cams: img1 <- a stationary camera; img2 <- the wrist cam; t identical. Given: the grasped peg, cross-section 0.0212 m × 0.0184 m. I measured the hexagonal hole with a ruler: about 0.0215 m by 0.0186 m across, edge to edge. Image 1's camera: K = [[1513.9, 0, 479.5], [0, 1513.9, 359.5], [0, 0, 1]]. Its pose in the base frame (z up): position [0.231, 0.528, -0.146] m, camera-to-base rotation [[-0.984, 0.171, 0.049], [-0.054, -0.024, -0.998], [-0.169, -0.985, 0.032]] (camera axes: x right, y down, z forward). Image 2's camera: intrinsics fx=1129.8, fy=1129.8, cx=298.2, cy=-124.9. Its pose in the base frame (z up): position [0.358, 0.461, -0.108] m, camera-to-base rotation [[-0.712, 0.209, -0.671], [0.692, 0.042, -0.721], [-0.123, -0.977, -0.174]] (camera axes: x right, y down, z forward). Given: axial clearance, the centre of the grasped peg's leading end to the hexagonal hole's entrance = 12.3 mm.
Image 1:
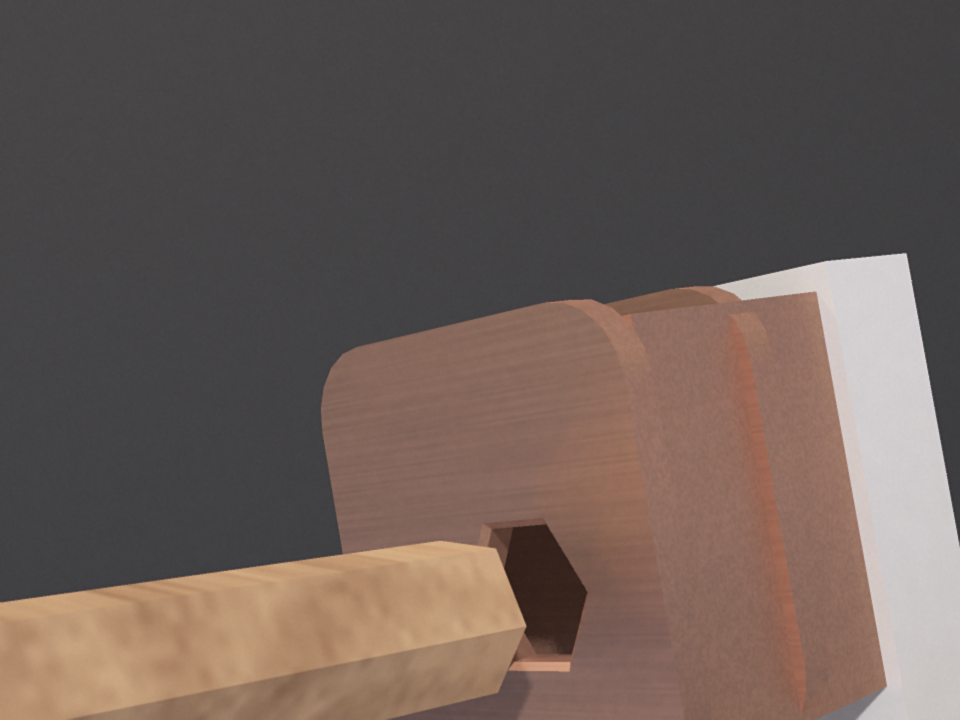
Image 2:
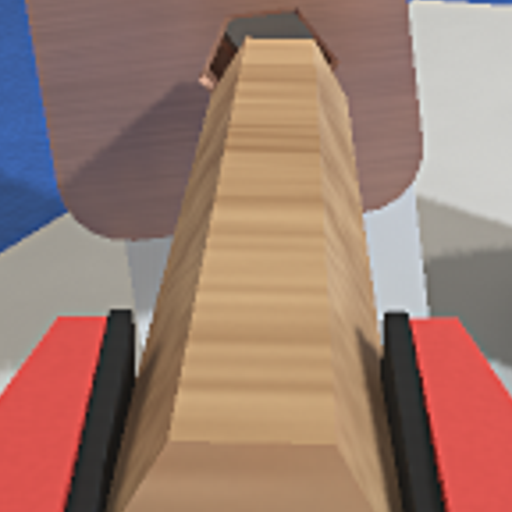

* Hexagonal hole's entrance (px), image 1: x=524, y=595
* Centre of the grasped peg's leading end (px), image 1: x=468, y=615
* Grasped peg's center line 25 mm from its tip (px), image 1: x=313, y=644
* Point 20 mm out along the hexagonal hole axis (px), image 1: x=415, y=628
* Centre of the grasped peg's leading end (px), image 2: x=278, y=96
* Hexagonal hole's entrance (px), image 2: x=268, y=70
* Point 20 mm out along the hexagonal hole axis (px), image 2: x=267, y=116
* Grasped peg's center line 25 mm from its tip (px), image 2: x=275, y=150
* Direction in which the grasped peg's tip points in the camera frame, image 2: [0.00, -0.10, 1.00]
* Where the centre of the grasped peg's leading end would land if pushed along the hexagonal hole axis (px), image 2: x=279, y=69
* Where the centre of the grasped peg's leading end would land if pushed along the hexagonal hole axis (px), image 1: x=534, y=595

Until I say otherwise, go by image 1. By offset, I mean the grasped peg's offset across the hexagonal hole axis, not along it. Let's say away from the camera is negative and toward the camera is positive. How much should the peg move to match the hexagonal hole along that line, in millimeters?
-2 mm

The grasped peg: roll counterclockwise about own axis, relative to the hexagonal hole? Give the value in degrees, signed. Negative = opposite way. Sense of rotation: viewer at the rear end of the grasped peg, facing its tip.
-8

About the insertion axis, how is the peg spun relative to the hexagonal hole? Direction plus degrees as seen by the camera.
CW 8°

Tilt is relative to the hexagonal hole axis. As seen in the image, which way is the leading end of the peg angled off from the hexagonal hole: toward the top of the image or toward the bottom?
bottom

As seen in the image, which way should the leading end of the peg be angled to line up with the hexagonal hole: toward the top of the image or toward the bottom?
top

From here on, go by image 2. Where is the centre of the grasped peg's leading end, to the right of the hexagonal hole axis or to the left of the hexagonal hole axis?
Right

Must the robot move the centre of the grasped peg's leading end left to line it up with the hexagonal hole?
Yes
